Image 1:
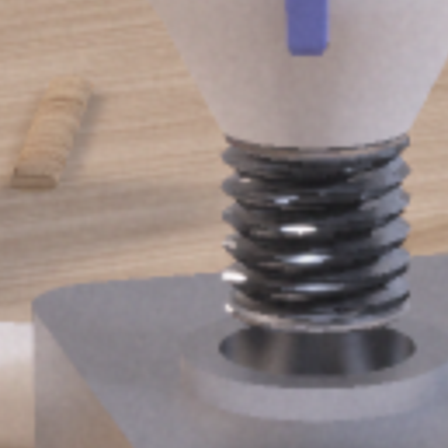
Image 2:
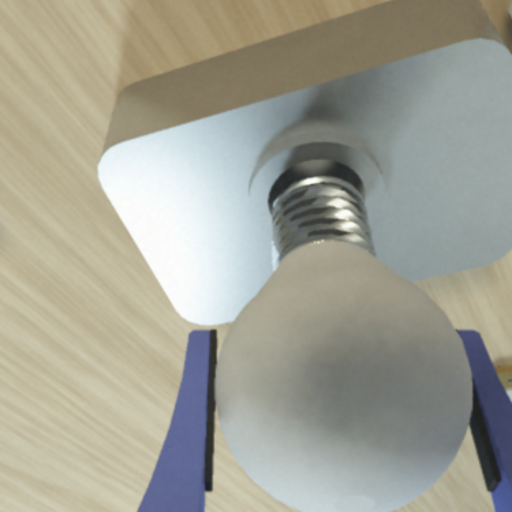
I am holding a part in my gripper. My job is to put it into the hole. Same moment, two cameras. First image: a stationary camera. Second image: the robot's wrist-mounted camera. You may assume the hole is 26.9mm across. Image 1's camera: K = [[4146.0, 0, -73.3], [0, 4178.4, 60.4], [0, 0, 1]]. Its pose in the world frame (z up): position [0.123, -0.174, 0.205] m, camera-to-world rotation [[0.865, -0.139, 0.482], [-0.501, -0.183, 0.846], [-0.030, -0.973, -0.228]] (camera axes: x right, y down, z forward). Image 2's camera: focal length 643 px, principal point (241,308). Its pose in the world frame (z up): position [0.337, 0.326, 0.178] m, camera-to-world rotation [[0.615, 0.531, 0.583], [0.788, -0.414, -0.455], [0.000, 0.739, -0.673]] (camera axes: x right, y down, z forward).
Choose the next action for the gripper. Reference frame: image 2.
It's lined up and straight, so guide it straight in.
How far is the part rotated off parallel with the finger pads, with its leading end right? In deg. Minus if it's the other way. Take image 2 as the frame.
0
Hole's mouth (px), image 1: (317,346)
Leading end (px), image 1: (317,309)
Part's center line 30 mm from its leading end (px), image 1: (315,95)
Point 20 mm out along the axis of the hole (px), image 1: (315,205)
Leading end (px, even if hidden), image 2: (317,212)
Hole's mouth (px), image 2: (316,200)
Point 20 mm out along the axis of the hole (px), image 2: (322,249)
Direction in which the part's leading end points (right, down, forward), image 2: [0.00, -0.74, 0.67]
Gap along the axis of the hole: 5.3 mm
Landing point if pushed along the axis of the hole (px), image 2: (316,200)
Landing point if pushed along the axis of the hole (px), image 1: (317,346)
